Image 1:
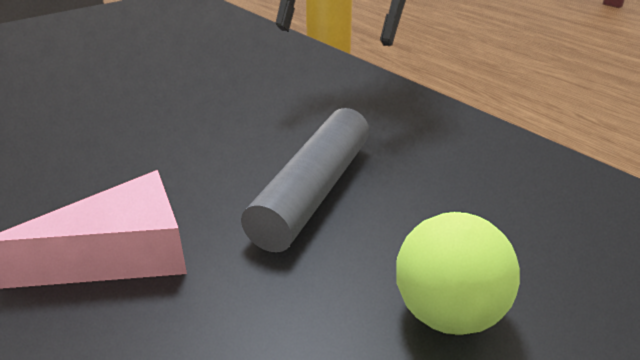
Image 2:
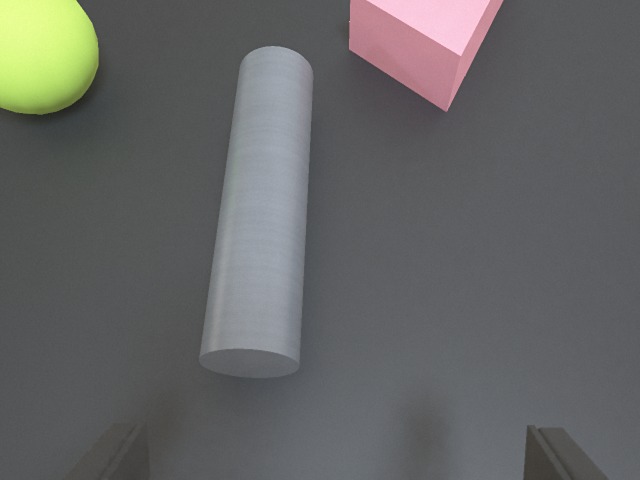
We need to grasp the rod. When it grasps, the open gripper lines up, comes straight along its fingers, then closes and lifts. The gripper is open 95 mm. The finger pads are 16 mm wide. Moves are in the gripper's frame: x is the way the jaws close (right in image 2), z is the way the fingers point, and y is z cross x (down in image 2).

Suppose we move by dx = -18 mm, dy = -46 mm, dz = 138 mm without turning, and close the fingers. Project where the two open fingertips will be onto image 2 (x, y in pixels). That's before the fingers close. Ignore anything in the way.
[201, 204] and [397, 203]

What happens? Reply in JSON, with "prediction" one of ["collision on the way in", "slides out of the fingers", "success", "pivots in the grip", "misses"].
{"prediction": "success"}
